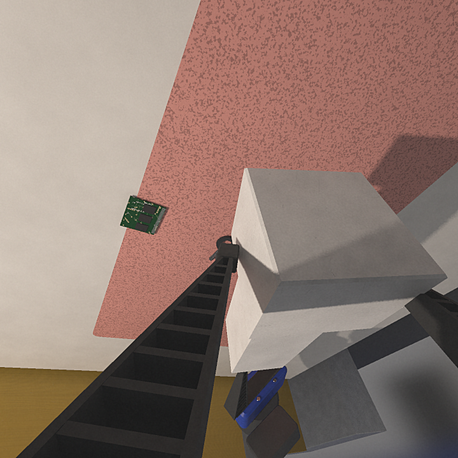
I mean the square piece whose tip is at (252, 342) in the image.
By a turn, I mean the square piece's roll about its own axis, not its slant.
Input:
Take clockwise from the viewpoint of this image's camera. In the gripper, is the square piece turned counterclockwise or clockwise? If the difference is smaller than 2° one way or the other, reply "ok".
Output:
counterclockwise

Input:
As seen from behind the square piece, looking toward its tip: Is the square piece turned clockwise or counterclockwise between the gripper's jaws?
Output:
counterclockwise
